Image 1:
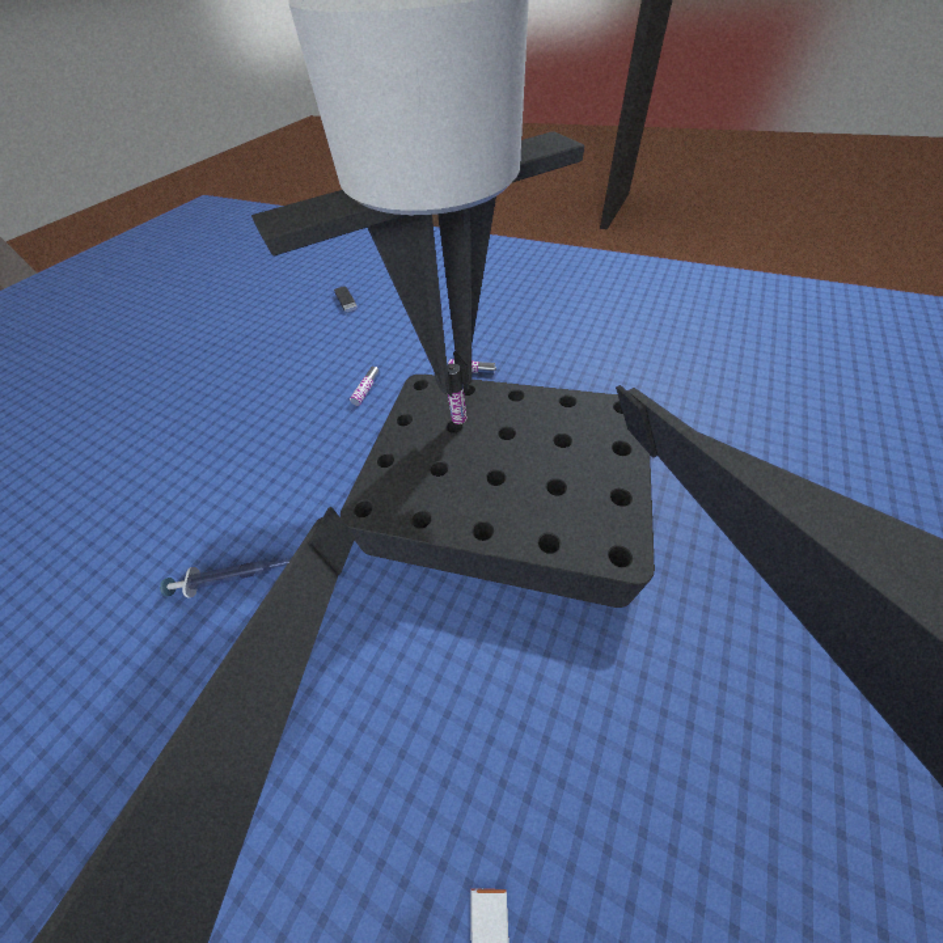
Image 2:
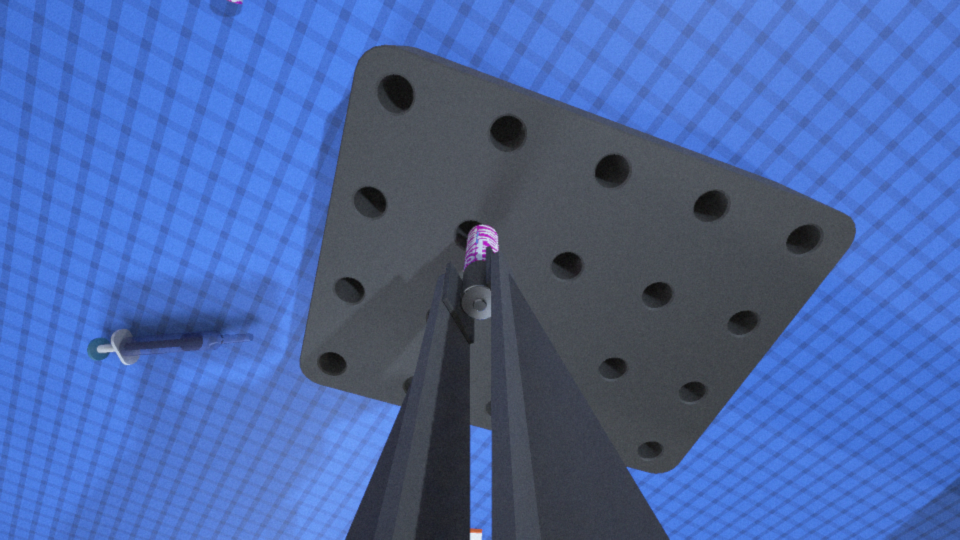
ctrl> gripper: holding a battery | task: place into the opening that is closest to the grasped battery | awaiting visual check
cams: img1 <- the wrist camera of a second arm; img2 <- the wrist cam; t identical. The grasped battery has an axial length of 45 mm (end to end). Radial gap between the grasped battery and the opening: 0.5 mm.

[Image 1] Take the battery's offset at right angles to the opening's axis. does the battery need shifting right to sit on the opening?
no

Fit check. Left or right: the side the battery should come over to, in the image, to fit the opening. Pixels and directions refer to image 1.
Left

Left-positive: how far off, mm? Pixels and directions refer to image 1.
-4.4 mm

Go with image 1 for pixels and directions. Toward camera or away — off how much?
1.1 mm away from the camera.

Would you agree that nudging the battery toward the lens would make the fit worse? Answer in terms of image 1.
No

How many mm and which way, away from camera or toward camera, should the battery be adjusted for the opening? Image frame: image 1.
1.1 mm toward the camera.
